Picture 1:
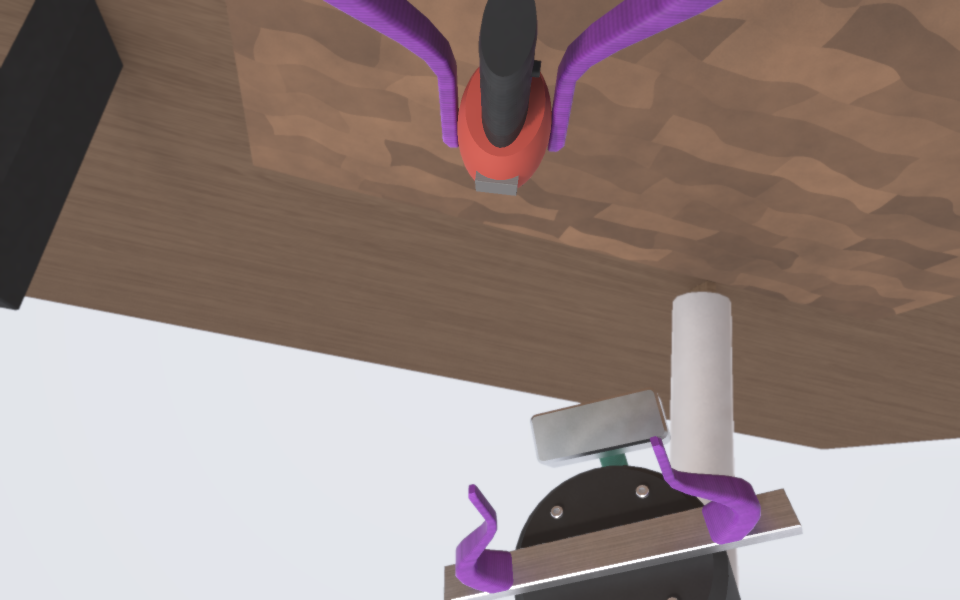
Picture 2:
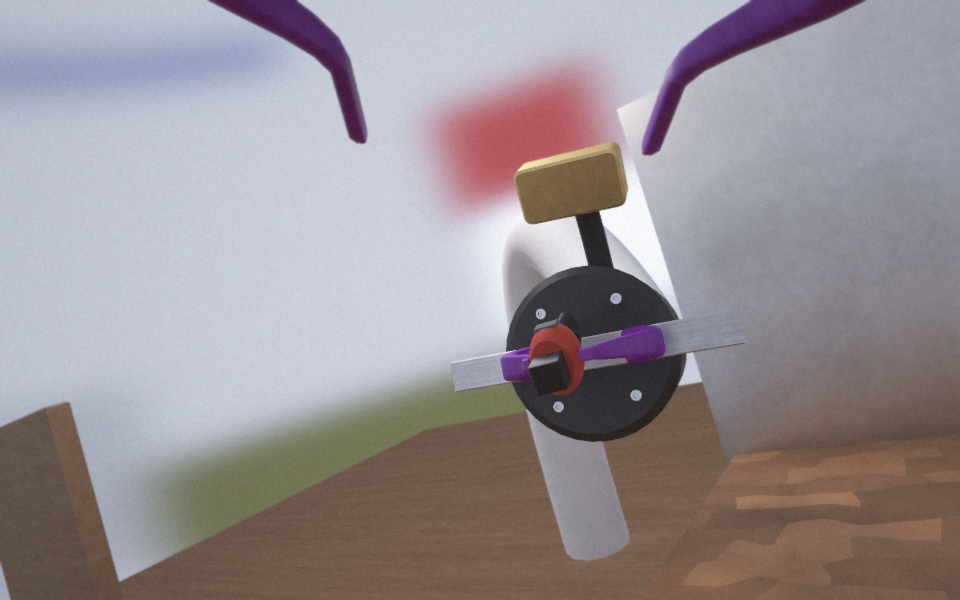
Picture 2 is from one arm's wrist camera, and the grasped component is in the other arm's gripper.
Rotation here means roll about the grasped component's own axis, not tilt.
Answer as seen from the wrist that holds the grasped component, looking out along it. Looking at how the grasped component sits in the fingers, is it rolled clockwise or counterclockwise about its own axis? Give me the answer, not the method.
Clockwise
